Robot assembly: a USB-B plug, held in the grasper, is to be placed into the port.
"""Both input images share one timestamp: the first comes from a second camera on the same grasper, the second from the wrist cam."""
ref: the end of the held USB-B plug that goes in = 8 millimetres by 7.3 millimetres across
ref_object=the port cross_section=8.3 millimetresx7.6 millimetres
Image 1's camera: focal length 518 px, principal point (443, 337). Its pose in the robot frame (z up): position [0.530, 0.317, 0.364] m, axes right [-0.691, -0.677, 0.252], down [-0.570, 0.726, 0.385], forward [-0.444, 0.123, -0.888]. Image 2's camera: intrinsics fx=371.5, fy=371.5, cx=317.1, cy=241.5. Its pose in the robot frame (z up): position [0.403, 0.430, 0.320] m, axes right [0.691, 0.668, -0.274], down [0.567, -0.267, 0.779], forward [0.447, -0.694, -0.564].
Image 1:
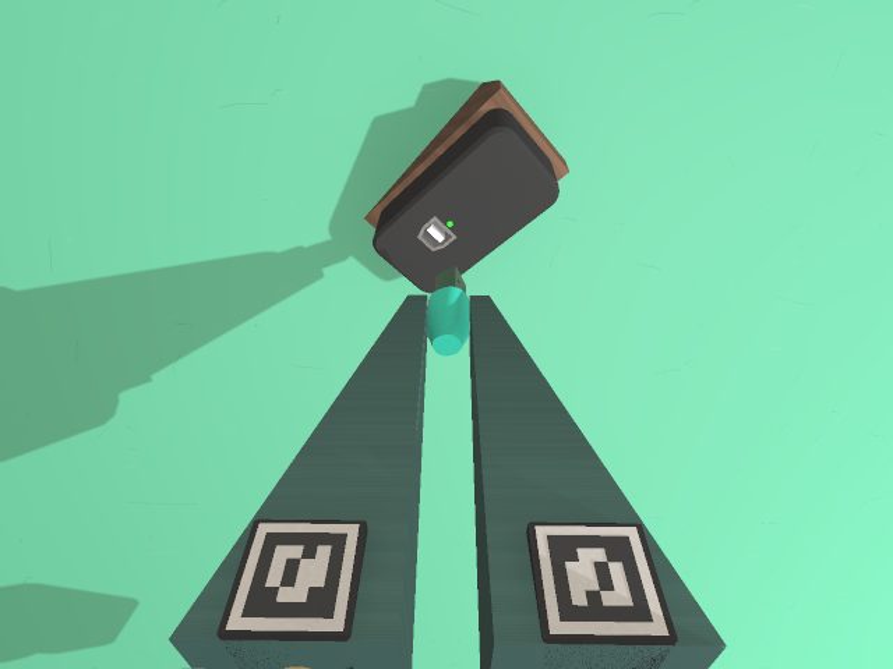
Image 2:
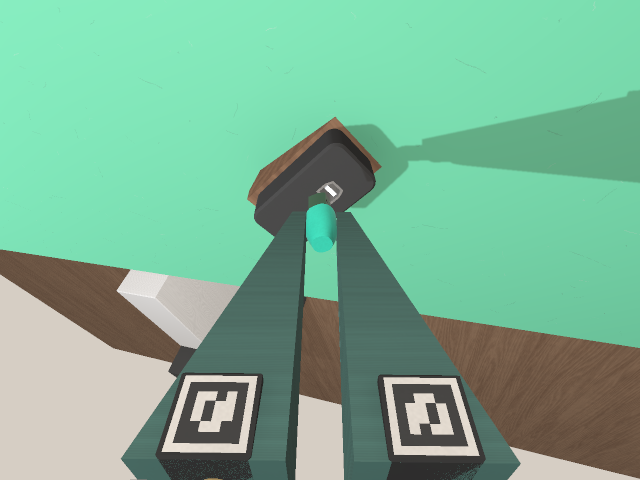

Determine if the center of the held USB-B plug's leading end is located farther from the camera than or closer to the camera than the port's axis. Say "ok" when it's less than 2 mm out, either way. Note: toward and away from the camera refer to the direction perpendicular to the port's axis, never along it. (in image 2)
closer
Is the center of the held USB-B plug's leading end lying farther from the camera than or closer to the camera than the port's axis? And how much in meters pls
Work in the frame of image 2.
closer, 0.0061 m
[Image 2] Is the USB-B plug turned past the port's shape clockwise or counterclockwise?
clockwise
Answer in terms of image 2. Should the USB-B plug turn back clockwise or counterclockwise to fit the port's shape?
counterclockwise
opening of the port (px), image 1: (435, 235)
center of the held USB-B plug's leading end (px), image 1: (450, 279)
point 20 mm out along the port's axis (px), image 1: (432, 268)
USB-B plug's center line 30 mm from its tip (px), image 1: (447, 341)
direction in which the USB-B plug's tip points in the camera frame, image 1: [0.04, -0.64, 0.76]
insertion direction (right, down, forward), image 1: [0.04, -0.64, 0.76]
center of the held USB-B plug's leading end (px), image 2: (320, 200)
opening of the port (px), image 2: (330, 191)
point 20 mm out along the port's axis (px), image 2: (332, 214)
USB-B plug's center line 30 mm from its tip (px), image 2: (322, 241)
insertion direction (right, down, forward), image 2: [-0.02, -0.61, 0.80]
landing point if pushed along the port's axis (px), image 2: (319, 181)
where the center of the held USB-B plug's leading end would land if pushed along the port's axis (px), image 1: (452, 250)
